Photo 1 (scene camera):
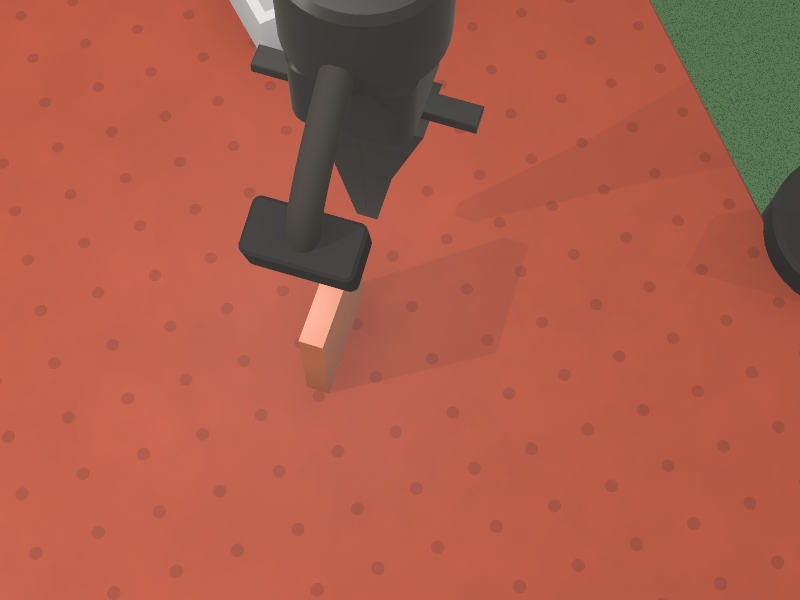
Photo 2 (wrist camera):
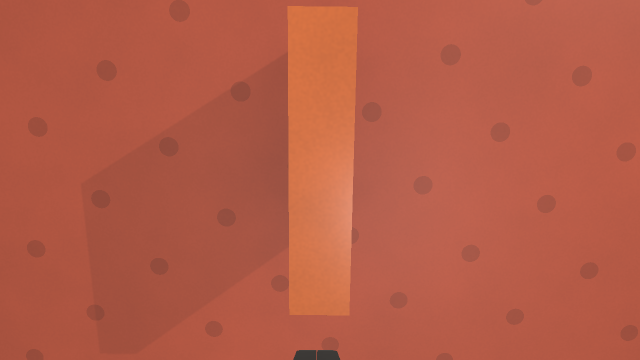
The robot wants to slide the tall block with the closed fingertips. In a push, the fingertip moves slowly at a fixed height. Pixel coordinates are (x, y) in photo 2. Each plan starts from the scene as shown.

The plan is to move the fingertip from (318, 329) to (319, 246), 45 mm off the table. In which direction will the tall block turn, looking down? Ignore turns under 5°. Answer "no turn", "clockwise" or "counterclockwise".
no turn

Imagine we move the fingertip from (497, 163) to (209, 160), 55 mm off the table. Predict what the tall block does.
It starts to tip over.
